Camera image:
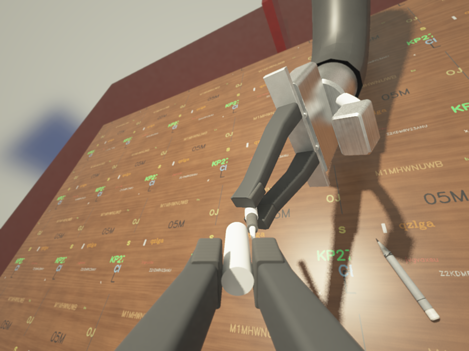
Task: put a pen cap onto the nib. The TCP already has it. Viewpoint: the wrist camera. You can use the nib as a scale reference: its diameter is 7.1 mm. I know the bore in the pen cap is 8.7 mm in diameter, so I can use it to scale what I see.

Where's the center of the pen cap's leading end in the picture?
(236, 232)
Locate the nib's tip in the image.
(253, 237)
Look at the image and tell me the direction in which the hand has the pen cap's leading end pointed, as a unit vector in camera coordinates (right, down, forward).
[0.01, -0.17, 0.98]
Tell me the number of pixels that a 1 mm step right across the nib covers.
1.9
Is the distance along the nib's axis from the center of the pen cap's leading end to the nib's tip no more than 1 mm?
yes
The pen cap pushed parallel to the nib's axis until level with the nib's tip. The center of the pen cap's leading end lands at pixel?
(237, 231)
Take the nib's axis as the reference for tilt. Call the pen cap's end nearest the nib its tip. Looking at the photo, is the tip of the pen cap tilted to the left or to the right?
To the left.
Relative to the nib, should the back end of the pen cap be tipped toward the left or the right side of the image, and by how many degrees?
Toward the left side, 2 degrees
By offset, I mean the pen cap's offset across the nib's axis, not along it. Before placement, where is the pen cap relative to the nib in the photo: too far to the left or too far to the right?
It's too far to the left.
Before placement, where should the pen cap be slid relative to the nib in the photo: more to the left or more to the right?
It should be slid more to the right.
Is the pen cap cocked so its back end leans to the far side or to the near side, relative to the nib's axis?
near side
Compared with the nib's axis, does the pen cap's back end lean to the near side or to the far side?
near side
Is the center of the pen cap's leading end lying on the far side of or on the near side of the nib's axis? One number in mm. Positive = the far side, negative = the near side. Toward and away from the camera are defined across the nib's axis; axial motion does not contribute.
-3.7
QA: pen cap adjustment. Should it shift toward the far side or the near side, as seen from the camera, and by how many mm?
Far side, 3.7 mm
